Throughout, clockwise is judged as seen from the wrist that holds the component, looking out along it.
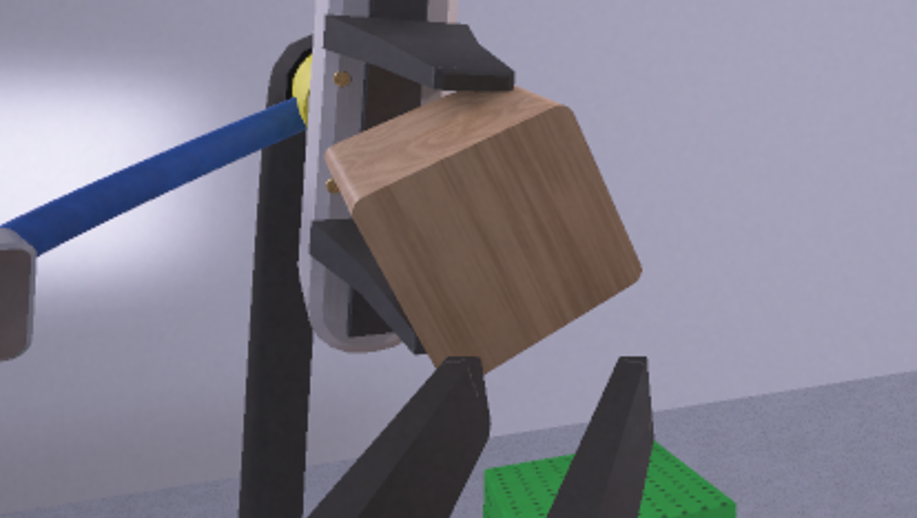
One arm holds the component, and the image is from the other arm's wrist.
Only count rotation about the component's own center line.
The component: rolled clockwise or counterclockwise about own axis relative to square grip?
Clockwise
